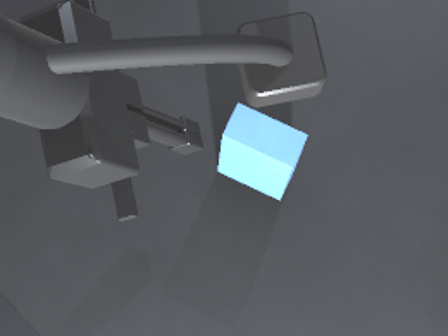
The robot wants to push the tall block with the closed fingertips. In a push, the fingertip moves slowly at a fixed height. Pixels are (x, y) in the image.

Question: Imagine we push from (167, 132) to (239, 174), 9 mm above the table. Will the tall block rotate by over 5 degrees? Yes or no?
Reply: Yes
